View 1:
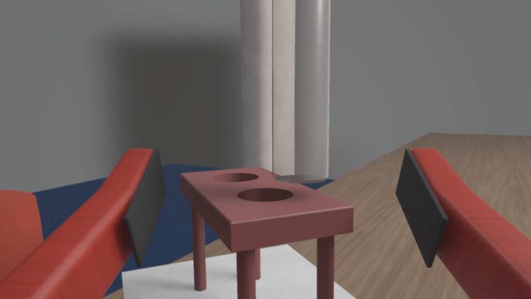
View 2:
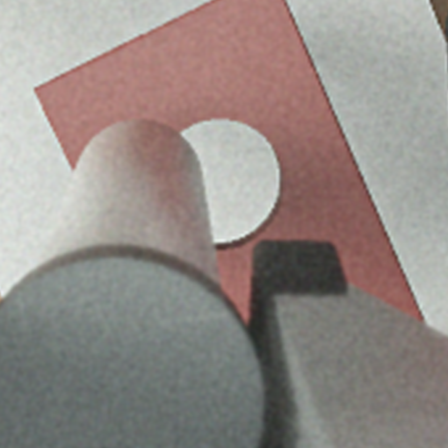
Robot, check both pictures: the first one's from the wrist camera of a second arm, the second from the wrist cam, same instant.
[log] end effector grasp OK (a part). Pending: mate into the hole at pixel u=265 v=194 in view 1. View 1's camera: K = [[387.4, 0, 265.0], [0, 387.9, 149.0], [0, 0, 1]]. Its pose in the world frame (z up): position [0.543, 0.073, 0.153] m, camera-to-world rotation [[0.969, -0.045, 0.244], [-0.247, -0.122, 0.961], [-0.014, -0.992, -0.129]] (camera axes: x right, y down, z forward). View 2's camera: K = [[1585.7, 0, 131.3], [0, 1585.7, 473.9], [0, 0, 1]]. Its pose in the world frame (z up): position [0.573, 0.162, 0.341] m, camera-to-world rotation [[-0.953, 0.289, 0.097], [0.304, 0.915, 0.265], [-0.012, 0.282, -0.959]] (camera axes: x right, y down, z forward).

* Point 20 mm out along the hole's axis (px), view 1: [264, 129]
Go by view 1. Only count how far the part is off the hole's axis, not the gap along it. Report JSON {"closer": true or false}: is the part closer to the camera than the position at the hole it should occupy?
{"closer": true}
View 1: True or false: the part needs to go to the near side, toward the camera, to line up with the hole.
False
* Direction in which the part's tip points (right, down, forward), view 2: [0.02, -0.32, 0.95]
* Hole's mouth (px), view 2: [219, 185]
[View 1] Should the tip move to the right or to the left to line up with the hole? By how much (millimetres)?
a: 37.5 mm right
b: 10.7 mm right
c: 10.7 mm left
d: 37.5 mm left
c
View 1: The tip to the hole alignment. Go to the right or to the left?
Left
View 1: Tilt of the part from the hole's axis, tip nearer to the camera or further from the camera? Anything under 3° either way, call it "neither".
neither
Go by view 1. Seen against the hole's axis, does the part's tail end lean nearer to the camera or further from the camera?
Further
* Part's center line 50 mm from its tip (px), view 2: [131, 252]
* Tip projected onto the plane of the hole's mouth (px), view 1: [300, 195]
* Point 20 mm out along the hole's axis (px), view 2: [225, 203]
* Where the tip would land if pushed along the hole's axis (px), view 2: [139, 179]
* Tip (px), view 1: [300, 178]
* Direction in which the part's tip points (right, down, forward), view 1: [0.00, 1.00, 0.09]
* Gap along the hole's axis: 5.1 mm
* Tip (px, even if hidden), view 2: [139, 183]
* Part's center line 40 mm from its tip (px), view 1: [300, 44]
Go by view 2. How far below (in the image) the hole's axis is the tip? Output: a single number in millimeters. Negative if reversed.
-0.8
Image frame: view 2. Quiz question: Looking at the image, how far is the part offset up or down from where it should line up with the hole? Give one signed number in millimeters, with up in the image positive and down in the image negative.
+0.8 mm
